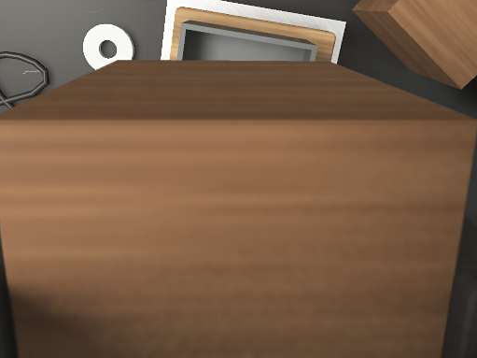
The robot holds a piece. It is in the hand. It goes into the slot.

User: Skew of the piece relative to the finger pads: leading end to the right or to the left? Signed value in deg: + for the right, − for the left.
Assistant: -3

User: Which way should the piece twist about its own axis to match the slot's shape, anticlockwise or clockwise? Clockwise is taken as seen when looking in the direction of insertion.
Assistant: clockwise

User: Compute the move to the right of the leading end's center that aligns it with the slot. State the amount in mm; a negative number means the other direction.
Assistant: +4.5

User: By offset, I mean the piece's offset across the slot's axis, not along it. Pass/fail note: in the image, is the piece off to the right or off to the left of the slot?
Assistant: Off to the left

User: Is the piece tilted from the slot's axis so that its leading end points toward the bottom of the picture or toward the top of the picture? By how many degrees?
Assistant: down, 1 degree

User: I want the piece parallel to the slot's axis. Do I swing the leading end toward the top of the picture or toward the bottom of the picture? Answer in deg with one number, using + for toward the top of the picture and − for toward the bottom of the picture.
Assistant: +1

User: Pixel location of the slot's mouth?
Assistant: (239, 101)

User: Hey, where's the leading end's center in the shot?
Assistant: (224, 160)

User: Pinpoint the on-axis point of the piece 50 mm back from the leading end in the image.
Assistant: (231, 256)

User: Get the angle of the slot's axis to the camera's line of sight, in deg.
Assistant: 12 degrees

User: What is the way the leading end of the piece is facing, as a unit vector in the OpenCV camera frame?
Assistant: [-0.05, -0.26, 0.96]

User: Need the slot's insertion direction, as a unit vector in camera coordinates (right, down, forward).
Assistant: [0.00, -0.28, 0.96]

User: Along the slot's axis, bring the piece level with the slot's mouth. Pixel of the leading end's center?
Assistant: (229, 99)

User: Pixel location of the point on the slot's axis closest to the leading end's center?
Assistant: (240, 163)
